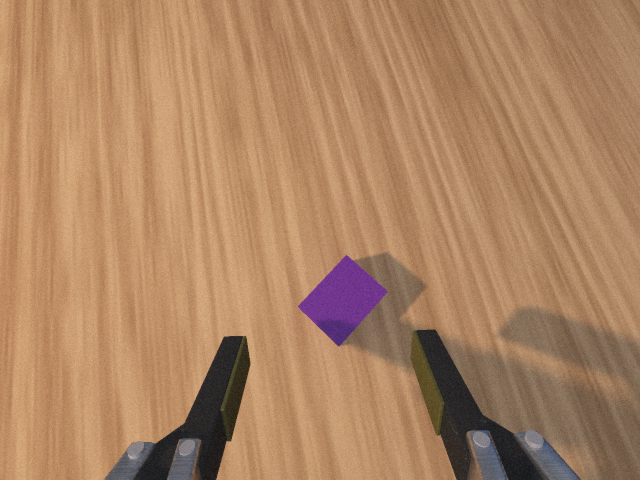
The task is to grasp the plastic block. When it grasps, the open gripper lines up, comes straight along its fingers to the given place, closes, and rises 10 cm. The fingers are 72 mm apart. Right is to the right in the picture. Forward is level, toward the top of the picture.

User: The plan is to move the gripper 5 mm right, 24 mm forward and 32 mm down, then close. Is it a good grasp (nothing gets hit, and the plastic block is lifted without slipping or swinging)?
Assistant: Yes.

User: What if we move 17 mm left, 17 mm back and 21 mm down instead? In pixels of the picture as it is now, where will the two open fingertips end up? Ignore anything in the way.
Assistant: (222, 386) and (370, 381)

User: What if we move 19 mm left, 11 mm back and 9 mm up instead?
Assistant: (196, 378) and (371, 373)
